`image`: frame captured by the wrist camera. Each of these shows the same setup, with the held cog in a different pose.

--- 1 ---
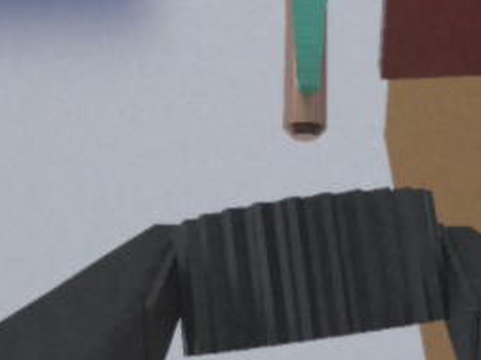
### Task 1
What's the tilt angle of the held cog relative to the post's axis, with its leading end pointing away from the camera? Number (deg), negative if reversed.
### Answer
-6
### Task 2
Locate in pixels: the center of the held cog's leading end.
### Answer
[303, 212]

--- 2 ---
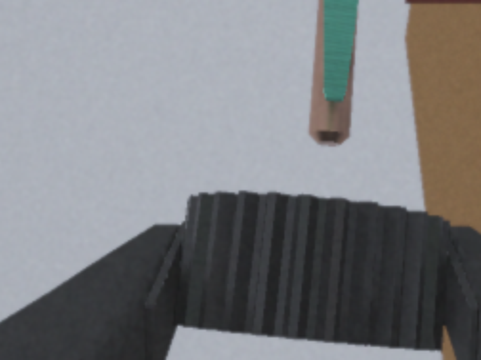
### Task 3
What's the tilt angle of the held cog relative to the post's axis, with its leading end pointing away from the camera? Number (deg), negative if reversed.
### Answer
0
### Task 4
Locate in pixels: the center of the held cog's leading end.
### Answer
[319, 212]

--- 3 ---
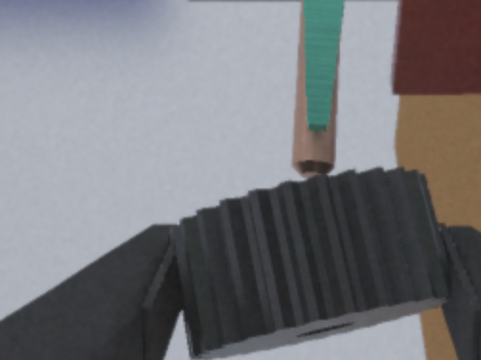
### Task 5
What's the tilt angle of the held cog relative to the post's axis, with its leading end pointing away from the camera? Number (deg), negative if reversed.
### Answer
-2
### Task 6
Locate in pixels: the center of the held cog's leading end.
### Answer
[299, 208]

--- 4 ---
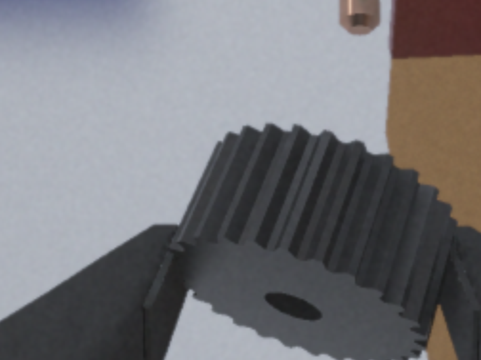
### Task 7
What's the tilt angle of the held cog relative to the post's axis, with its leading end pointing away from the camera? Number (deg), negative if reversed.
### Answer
13
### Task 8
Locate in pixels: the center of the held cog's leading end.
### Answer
[332, 197]
